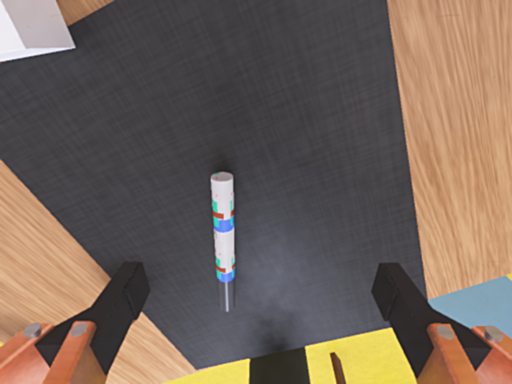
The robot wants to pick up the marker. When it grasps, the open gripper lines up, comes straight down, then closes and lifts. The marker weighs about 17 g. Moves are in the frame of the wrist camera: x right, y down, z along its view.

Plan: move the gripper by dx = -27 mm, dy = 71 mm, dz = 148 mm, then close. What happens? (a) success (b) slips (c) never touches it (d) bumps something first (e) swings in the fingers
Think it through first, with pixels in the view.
Open fingertips: (180, 300) and (281, 300)
Their height above the table: 4 mm
Way in: clear.
The fingers overlap it by 12 mm from their tips.
Width at the pads: 15 mm
Once gripped, the pads press on it head-on.
Weight: about 17 g
Center of mass: (224, 250), 66 mm horizontally from the middle of where it's gripped
The pads can hold that.
Answer: a

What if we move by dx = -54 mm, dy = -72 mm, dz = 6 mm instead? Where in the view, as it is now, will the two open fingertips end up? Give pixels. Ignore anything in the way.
(37, 118) and (252, 117)

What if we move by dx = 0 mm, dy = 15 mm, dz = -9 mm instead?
(137, 320) and (384, 321)

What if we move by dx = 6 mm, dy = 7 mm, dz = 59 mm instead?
(192, 258) and (343, 258)

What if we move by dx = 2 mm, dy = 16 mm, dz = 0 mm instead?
(151, 311) and (379, 313)
